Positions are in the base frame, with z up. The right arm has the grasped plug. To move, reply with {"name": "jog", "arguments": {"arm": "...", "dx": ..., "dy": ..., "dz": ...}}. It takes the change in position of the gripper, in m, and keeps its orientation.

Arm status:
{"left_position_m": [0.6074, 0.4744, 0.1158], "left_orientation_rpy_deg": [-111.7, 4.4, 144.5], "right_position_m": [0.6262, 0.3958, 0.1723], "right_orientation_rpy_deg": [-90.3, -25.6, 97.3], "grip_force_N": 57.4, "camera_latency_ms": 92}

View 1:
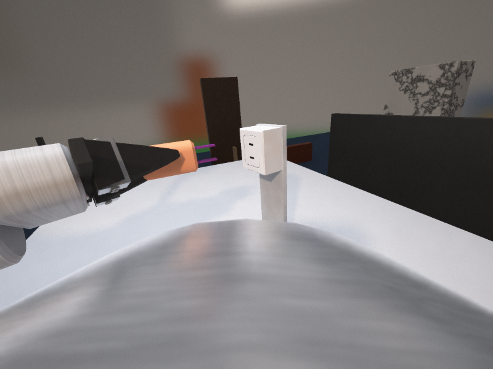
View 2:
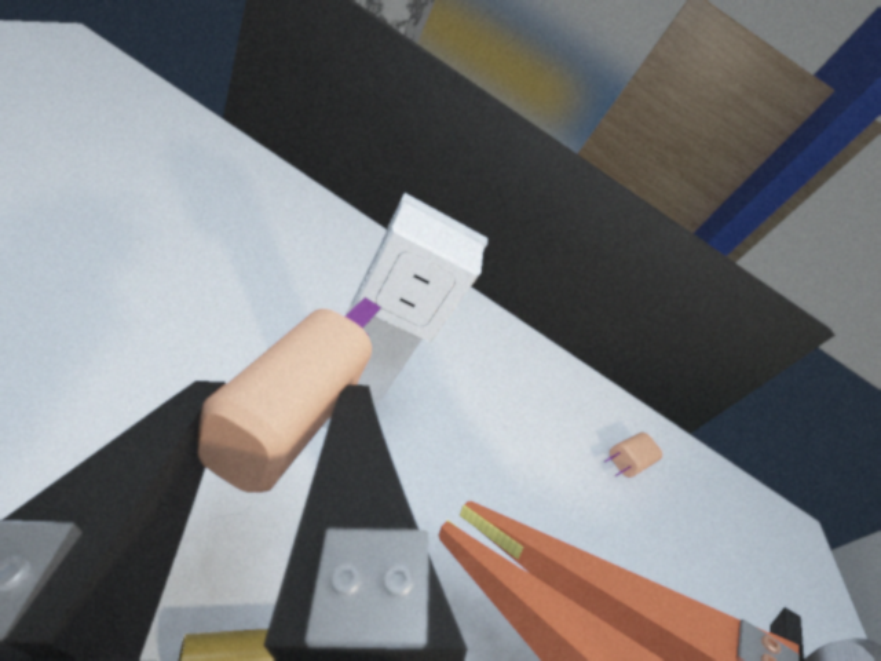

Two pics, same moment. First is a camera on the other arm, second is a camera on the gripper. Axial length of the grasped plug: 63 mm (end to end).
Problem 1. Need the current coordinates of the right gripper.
[0.6262, 0.3958, 0.1723]
